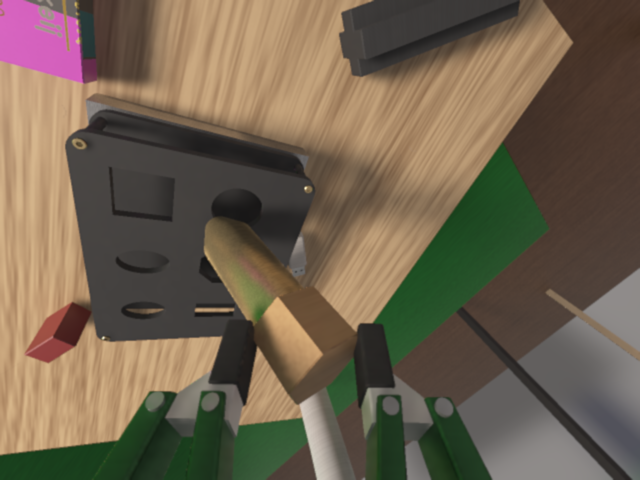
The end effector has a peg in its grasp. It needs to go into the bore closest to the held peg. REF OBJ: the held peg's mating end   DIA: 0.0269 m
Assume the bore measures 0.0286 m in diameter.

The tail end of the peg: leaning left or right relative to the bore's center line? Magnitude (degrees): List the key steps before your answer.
Tip at (217, 227)
50 mm back along its center line: (260, 283)
If it were straight, that would be at (218, 295)
The difference has a component of 43.1 px right
At about 2.32 px/mm, that's 43.1 / 2.32 = 18.6 mm
Its tail end leans asin(18.6 / 50) = 22° that way, so its tip points left
Answer: right, 22 deg

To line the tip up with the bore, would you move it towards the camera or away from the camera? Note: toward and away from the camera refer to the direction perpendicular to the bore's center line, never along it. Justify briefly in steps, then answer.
Tip at (217, 227), bore at (237, 210)
Gap along the axis ≈ 4.1 mm
Pushed straight in, it lands at (217, 222)
Its miss has a component of 11.9 px away from the camera
Scale that way ≈ 1.43 px/mm
Offset = 11.9 / 1.43 = 8.3 mm
Answer: towards

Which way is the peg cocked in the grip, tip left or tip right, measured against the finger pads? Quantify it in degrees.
left, 38 deg

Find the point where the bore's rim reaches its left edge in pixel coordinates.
(211, 210)

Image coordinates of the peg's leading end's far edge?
(218, 236)

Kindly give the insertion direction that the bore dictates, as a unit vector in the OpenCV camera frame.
[-0.28, -0.63, 0.73]

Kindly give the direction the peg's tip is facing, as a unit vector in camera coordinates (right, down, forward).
[-0.61, -0.55, 0.57]

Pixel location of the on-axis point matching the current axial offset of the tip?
(238, 214)
